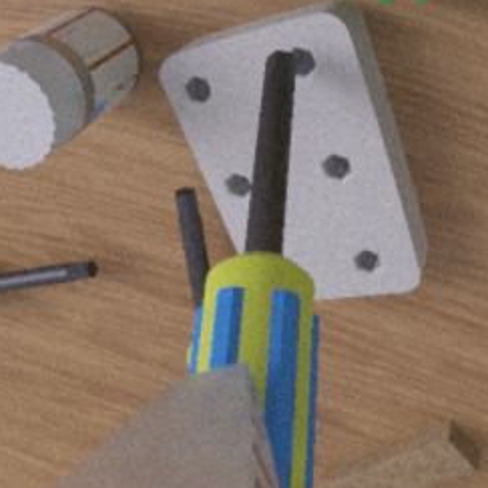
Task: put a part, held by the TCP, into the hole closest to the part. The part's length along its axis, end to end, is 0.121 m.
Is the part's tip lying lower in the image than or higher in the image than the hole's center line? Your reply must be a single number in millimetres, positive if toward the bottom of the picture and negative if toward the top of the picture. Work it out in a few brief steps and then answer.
Tip at (281,59), hole at (300,63)
Gap along the axis ≈ 6.0 mm
Pushed straight in, it lands at (288,52)
Its miss has a component of 9.2 px toward the top of the picture
Scale that way ≈ 3.48 px/mm
Offset = 9.2 / 3.48 = 2.6 mm
Final answer: -2.6
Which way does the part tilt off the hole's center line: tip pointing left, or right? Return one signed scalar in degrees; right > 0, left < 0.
-13
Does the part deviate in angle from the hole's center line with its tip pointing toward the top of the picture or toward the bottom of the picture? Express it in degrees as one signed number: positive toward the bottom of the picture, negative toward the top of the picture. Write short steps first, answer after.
Tip at (281,59)
50 mm back along its center line: (267,208)
If it were straight, that would be at (203,135)
The difference has a component of 77.5 px toward the bottom of the picture
At about 4.28 px/mm, that's 77.5 / 4.28 = 18.1 mm
Its tail end leans asin(18.1 / 50) = 21° that way, so its tip points toward the top of the picture
Final answer: -21
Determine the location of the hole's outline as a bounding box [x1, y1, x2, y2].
[285, 49, 315, 77]
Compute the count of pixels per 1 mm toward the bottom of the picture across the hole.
3.5
